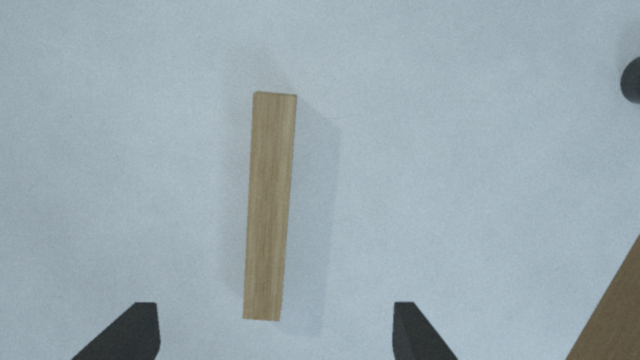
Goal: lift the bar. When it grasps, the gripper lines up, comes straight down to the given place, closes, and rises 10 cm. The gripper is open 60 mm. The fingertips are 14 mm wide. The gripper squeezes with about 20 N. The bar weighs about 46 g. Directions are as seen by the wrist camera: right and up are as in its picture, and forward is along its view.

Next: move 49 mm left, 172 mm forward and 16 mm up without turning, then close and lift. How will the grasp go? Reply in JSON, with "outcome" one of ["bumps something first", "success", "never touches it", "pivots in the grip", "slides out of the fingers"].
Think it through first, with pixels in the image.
Open fingertips: [182, 210] and [273, 210]
Their height above the table: 10 mm
Way in: a finger hits the bar at [272, 207].
Answer: {"outcome": "bumps something first"}

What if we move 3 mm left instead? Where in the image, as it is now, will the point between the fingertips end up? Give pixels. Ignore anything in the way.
[265, 322]

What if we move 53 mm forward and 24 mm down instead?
[290, 340]

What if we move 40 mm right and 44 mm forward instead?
[399, 282]

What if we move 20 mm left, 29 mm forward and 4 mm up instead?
[224, 280]
